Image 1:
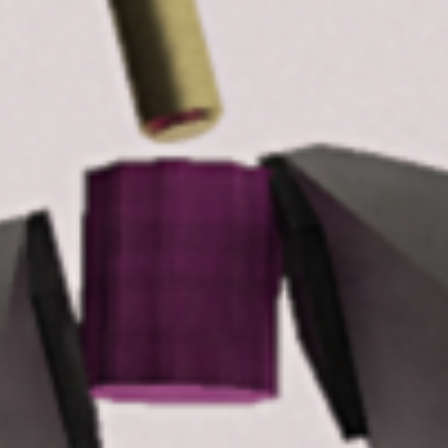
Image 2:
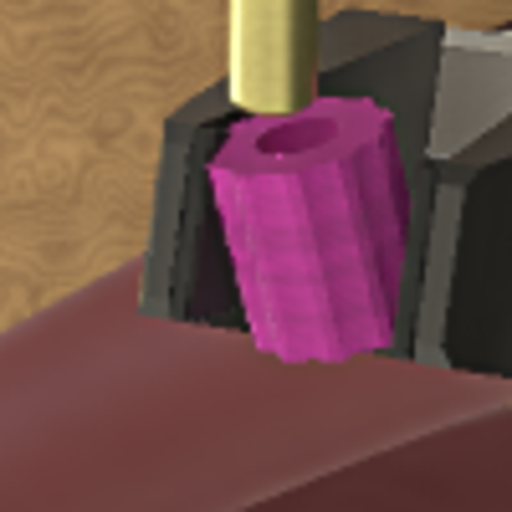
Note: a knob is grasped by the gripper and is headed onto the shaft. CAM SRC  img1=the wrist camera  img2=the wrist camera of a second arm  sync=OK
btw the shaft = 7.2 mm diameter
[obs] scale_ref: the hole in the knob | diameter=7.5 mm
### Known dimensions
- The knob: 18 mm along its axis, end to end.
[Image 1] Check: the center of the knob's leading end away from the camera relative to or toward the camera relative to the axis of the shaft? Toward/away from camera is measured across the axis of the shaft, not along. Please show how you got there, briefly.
Image 1: leading end at (181, 177), shaft at (184, 132)
Image 2: leading end at (297, 135), shaft at (274, 103)
Let g be the gap along the axis, d the offset away from image 1's camera, and s the offset to the right in image 1
s ≈ -1.1 mm
In image 1 it looks 3.5 mm out along the axis: 0.97 g + 0.24 d = 3.5
In image 2 it looks 2.0 mm across the axis (right is positive): -0.31 d - 0.95 s = 2.0
Solving: g = 4.4 mm, d = -3.1 mm
Answer: toward
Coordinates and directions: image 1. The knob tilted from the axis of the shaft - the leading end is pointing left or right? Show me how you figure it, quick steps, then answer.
Leading end at (181, 177)
10 mm back along its center line: (178, 300)
If it were straight, that would be at (211, 296)
The difference has a component of 32.3 px left
At about 12.55 px/mm, that's 32.3 / 12.55 = 2.6 mm
Its tail end leans asin(2.6 / 10) = 15° that way, so its leading end points right
Answer: right
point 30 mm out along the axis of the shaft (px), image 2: (268, 403)
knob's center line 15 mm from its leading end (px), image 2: (335, 290)
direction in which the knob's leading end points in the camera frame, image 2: [-0.25, -0.90, -0.35]
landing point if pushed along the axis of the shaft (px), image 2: (298, 89)
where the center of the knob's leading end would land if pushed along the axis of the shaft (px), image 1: (168, 127)
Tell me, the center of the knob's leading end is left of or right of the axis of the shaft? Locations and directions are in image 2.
right
